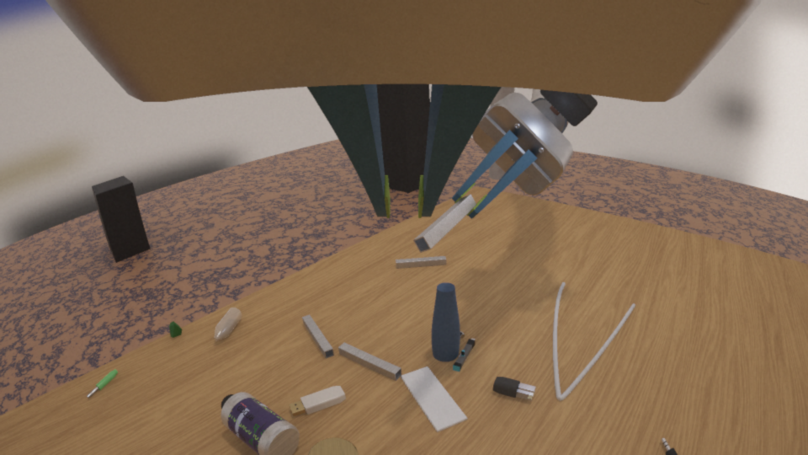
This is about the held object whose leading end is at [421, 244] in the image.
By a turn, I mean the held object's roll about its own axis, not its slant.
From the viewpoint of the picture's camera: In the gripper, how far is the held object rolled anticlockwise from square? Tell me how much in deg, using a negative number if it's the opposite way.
-17
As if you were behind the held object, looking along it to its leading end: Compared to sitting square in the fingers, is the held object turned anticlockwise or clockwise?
anticlockwise
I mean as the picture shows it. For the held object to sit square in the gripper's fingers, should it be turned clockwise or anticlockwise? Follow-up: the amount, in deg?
anticlockwise, 17 degrees
